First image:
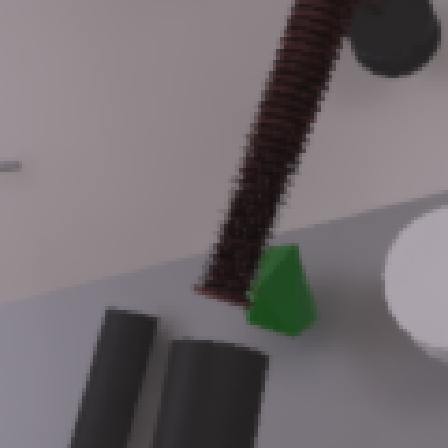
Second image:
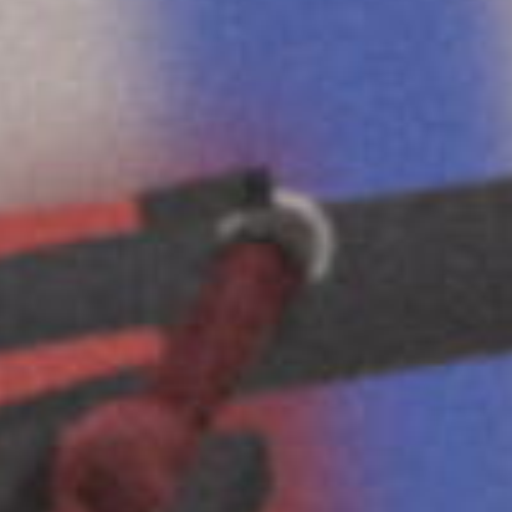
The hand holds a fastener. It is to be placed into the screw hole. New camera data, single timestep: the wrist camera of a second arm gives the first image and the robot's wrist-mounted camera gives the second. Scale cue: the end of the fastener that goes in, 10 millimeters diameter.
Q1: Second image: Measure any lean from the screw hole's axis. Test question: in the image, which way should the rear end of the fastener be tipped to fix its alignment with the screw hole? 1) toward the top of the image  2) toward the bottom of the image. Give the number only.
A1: 1
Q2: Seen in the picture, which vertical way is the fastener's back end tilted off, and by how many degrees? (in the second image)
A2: Down, 15°
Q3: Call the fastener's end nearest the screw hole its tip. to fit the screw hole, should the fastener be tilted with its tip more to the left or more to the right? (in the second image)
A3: left
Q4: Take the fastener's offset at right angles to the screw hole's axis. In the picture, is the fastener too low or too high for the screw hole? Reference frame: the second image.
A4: It's too high in the picture.
